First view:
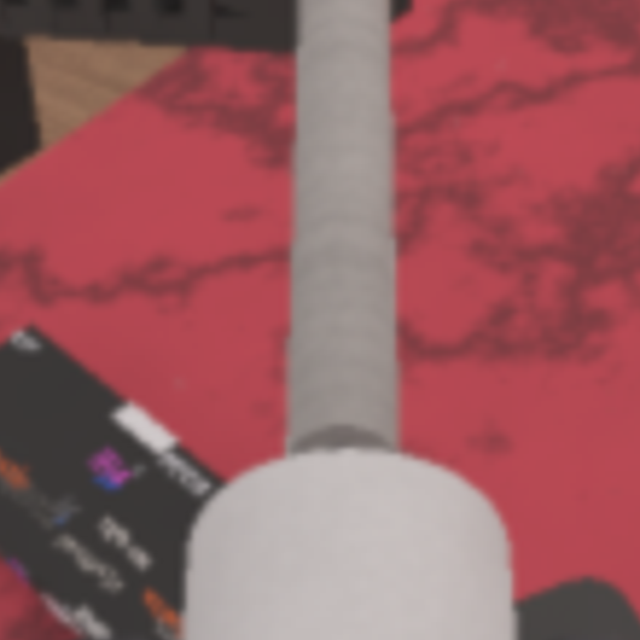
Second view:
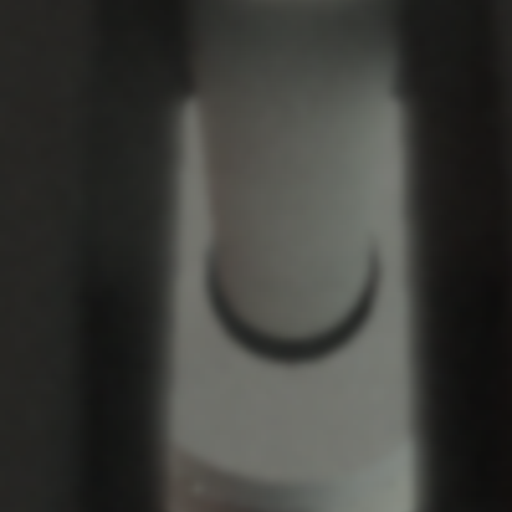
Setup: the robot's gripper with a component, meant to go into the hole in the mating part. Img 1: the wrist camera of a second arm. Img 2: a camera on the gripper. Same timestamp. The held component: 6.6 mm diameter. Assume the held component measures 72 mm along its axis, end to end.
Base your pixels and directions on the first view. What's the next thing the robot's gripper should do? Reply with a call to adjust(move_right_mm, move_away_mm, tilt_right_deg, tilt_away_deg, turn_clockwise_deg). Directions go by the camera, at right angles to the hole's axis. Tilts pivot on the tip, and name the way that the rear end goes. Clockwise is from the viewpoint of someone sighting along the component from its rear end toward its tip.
adjust(0.4, 0.0, 0, 0, 0)
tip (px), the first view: [342, 465]
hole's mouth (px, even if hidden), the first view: [349, 560]
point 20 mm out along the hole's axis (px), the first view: [349, 317]
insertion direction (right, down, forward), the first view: [0.00, 0.76, -0.65]
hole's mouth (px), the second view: [292, 271]
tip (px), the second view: [292, 257]
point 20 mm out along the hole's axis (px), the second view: [292, 203]
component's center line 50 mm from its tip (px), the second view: [293, 37]
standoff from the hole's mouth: 7.3 mm
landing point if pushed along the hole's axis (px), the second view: [292, 280]
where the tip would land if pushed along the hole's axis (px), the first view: [342, 560]
